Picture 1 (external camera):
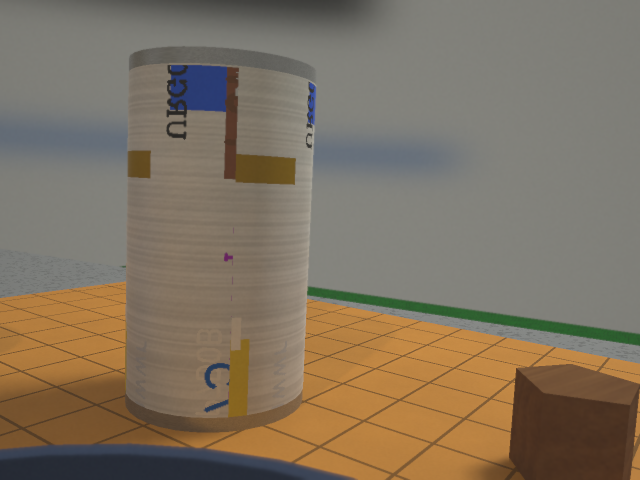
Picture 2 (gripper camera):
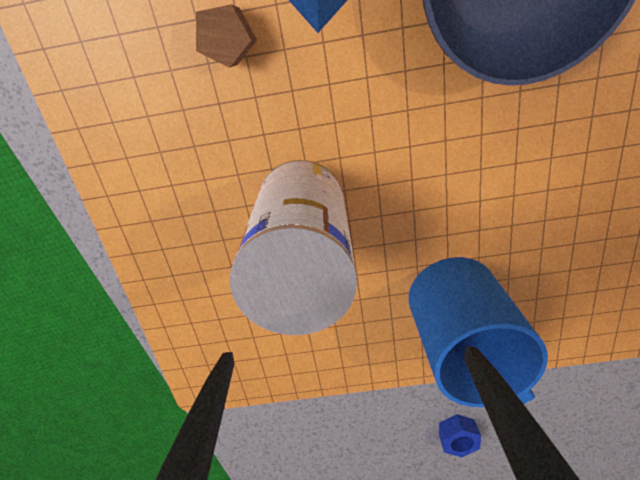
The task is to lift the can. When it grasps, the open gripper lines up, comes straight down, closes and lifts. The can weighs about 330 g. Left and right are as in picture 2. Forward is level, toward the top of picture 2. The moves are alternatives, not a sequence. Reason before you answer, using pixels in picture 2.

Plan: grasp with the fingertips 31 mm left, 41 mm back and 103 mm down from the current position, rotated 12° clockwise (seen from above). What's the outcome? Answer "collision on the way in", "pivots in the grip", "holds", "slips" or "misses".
Open fingertips: (220, 281) and (352, 301)
Their height above the table: 78 mm
Way in: clear.
The fingers overlap it by 44 mm from their tips.
They meet a corner or a slope.
That's too steep for friction to hold.
Answer: slips

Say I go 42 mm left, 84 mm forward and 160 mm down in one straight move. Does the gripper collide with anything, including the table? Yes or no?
Path of the gripper's tip: (349, 355) to (269, 79)
Height above the table: 181 mm to 21 mm
Nothing is in the way.
Answer: No

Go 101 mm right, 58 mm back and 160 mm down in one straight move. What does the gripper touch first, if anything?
Path of the gripper's tip: (349, 355) to (457, 267)
Height above the table: 181 mm to 21 mm
After 73 mm, a finger hits the can at (326, 313).
Answer: The can

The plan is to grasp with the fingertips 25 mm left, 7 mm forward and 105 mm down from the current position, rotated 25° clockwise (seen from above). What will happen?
Open fingertips: (226, 196) and (360, 249)
Their height above the table: 76 mm
Way in: clear.
The fingers overlap it by 46 mm from their tips.
Width at the pads: 63 mm
Once gripped, the pads press on it about 15° from head-on.
Weight: about 330 g
Center of mass: (298, 234), 13 mm horizontally from the middle of where it's gripped
The pads can hold that.
Answer: It's held firmly, and lifts cleanly.

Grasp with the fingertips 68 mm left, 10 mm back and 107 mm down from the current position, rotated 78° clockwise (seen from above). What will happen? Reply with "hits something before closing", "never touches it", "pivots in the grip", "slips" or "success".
Open fingertips: (204, 181) and (249, 302)
Their height above the table: 73 mm
Way in: clear.
Between the pads: nothing. They close 6 mm to the side of it.
Answer: never touches it

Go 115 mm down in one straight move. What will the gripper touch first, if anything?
Path of the gripper's tip: (349, 355) to (335, 227)
Height above the table: 181 mm to 65 mm
After 60 mm, a finger hits the can at (254, 280).
Answer: The can
